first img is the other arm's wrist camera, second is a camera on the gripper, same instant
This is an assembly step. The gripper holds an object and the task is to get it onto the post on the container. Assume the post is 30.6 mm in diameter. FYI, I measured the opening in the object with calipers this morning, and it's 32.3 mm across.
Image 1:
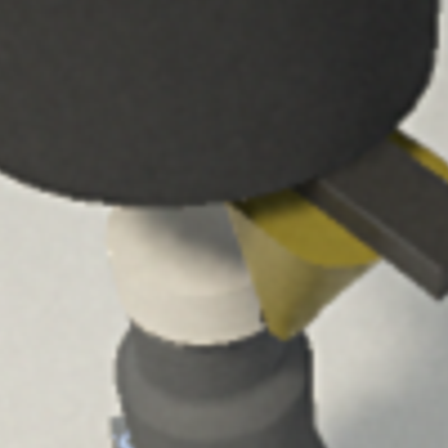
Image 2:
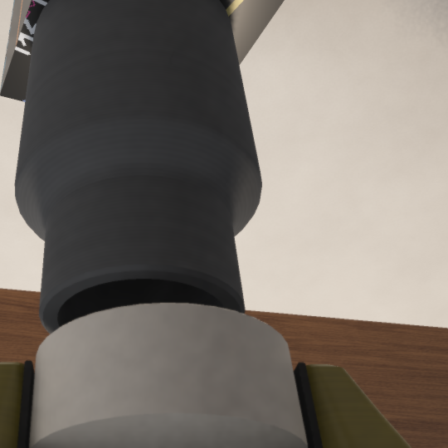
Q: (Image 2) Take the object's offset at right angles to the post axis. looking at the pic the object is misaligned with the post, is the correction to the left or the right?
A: to the left
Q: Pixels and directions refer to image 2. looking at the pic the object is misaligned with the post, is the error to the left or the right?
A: to the right
